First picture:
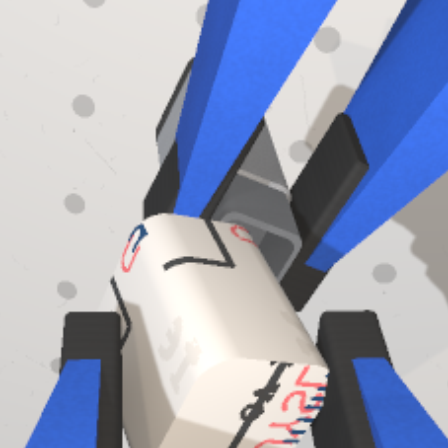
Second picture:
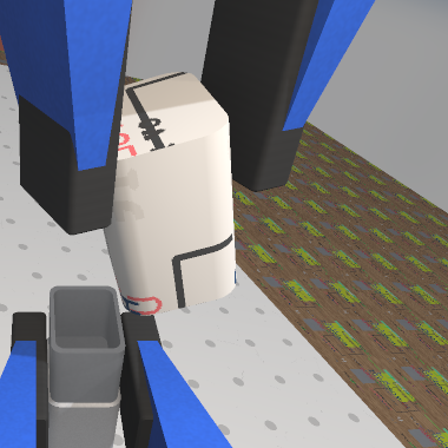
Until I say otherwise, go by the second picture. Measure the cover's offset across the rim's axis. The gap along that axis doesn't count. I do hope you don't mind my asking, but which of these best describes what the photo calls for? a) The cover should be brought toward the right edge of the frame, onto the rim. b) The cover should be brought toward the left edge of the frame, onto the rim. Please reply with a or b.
b
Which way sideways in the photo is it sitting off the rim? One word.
right
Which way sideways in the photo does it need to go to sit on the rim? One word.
left
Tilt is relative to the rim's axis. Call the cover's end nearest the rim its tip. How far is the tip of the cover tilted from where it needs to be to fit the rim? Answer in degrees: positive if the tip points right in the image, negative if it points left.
+15°
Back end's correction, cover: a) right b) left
a
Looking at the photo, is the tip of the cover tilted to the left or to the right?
To the right.
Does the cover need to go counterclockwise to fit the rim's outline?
No
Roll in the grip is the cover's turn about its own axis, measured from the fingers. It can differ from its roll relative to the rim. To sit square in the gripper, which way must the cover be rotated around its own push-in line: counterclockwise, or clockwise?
It must be rotated counterclockwise, by 22 degrees.
